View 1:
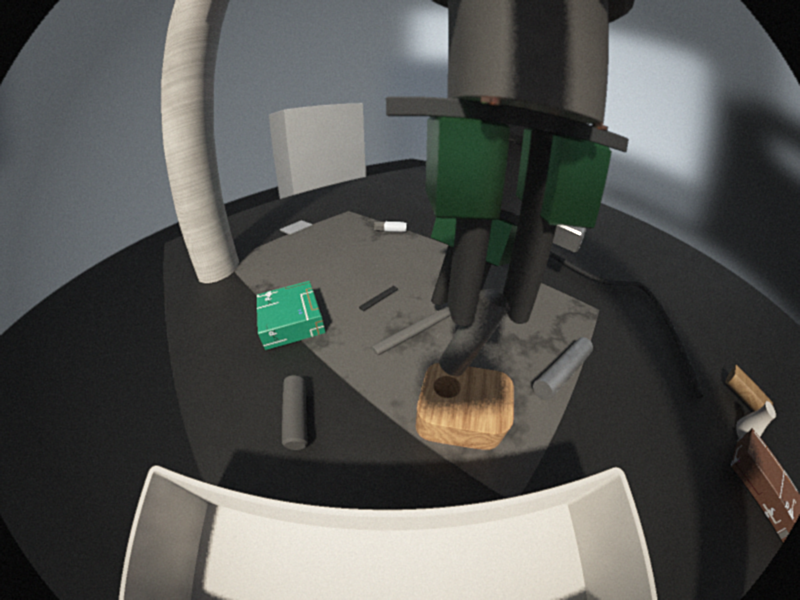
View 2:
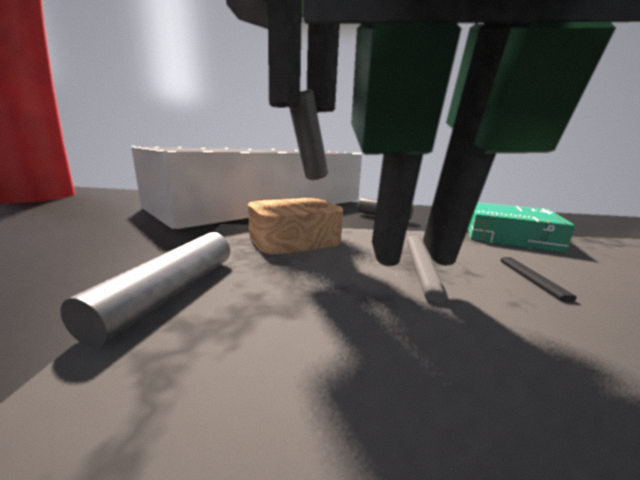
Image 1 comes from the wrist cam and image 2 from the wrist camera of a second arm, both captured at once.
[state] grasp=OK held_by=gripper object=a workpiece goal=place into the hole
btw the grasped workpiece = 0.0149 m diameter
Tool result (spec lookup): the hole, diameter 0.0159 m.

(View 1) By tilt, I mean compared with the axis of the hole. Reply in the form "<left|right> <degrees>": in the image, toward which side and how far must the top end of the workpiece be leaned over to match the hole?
left 17
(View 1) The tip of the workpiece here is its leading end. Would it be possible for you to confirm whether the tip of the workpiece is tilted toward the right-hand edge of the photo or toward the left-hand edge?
It is tilted toward the left-hand edge.
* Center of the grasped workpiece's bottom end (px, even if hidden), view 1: (450, 366)
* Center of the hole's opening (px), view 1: (447, 386)
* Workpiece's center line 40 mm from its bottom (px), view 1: (488, 311)
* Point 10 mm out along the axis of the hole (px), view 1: (449, 376)
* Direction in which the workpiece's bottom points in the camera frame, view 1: [-0.30, 0.75, 0.59]
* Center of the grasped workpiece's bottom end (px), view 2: (317, 176)
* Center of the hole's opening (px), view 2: (315, 205)
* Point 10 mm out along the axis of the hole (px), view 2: (316, 190)
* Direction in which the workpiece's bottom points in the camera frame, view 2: [0.20, 0.85, 0.49]
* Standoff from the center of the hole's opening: 18.2 mm
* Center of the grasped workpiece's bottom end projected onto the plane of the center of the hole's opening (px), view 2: (316, 205)
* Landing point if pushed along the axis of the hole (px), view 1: (446, 386)
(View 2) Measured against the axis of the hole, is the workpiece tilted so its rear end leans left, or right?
Left
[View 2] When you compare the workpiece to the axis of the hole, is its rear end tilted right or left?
Left
